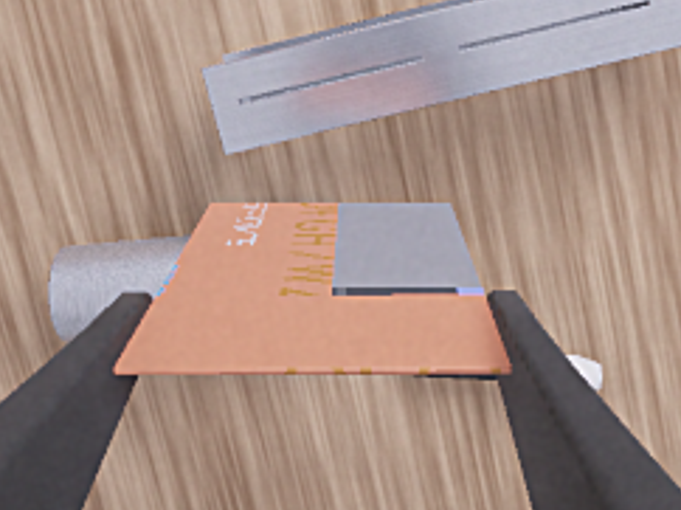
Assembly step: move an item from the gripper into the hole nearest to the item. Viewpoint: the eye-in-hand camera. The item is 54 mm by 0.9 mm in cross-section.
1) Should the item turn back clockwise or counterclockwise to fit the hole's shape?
counterclockwise
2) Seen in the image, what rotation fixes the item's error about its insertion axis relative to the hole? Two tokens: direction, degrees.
anticlockwise 14
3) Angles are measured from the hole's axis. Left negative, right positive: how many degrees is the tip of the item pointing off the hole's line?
-3°
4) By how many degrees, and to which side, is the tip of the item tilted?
3° to the left
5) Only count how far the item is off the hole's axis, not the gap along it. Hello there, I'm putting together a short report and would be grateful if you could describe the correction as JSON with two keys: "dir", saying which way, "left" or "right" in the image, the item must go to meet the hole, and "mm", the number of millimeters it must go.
{"dir": "left", "mm": 5}
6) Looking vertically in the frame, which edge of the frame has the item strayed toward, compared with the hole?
The bottom edge
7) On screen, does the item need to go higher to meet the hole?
Yes
